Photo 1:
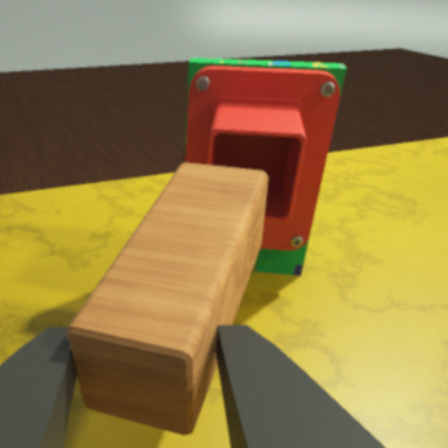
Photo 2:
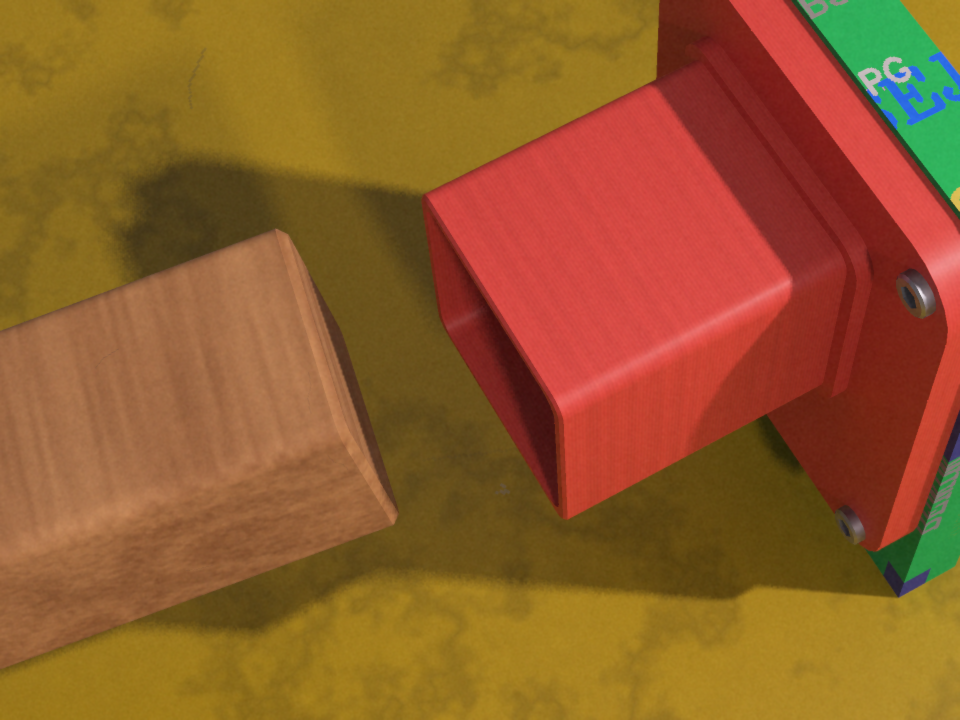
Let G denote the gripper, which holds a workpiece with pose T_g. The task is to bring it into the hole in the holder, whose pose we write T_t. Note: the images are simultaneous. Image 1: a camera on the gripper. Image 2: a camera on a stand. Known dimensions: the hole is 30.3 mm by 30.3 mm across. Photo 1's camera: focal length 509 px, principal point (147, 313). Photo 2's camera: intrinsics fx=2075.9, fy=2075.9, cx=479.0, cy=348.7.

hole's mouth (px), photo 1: (252, 177)
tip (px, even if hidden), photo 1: (221, 205)
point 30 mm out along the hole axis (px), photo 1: (251, 212)
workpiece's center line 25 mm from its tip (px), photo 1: (201, 245)
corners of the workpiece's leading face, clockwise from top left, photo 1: (182, 163), (265, 172), (258, 244), (184, 233)
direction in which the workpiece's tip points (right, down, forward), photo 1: [0.35, -0.64, 0.68]
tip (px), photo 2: (344, 376)
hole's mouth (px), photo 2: (493, 363)
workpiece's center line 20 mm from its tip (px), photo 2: (191, 433)
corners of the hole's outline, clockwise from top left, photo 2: (424, 203), (554, 409), (559, 514), (442, 323)
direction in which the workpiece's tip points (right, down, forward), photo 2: [0.94, -0.35, -0.03]
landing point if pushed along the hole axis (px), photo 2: (457, 319)
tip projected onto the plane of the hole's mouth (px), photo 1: (223, 188)
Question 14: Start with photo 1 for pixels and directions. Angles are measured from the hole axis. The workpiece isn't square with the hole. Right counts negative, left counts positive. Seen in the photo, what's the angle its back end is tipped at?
11°
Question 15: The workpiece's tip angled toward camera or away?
toward
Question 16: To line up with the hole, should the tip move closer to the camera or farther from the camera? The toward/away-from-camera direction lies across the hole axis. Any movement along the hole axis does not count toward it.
closer
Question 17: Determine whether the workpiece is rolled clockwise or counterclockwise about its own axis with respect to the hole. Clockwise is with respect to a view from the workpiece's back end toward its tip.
counterclockwise
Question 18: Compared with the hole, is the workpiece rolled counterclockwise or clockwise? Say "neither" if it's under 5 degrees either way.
neither
